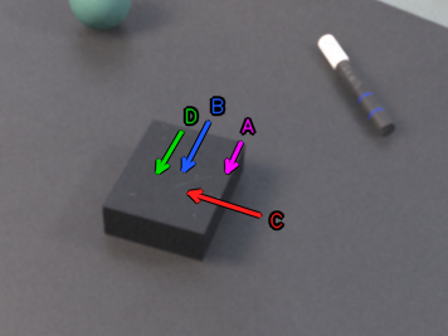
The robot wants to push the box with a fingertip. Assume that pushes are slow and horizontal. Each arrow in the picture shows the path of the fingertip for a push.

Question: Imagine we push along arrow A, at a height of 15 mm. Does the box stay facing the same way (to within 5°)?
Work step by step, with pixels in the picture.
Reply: The push goes from [240, 142] to [227, 171].
In the picture, it goes mostly down.
The center of mass is at [176, 187].
The push's line passes right of the center of mass.
Pushing down, right of the center of mass, turns it clockwise.
Answer: No
